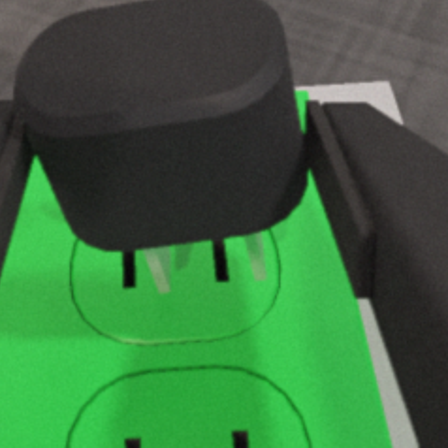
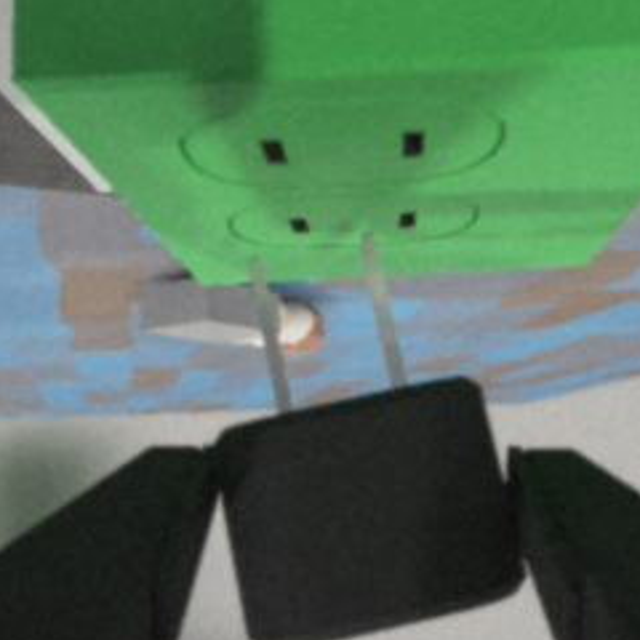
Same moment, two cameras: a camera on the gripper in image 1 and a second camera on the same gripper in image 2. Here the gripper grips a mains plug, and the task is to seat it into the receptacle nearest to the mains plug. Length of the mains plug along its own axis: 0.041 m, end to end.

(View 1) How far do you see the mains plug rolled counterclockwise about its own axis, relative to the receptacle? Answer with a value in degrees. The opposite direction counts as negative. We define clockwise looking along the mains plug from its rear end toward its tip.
-3

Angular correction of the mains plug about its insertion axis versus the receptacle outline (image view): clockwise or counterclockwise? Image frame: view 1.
counterclockwise

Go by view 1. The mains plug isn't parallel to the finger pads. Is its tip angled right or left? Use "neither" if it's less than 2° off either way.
right

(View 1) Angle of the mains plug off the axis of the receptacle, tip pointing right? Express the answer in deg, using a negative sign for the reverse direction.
10

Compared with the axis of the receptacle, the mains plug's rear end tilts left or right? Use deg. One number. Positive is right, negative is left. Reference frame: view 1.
-10

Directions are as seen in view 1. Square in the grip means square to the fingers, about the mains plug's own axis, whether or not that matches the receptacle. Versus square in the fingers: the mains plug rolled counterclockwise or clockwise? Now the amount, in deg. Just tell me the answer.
0°

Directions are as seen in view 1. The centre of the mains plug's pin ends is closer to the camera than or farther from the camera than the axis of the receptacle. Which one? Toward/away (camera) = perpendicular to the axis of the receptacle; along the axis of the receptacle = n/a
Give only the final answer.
closer

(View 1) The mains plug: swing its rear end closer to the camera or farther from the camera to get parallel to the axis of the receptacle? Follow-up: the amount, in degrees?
0°
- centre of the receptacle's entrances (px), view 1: [174, 263]
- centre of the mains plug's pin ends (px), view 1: [212, 266]
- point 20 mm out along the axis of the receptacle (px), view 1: [169, 170]
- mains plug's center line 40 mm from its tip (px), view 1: [146, 53]
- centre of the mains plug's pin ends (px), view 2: [310, 250]
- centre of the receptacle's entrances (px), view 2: [353, 223]
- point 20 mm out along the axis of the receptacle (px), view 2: [361, 394]
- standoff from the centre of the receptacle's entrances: 3.8 mm
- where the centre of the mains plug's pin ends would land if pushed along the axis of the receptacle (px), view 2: [309, 217]
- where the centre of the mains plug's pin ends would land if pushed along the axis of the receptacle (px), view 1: [212, 283]

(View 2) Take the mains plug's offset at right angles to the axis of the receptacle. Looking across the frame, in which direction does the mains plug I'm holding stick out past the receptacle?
To the left.

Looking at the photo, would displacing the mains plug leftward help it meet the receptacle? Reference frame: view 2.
No
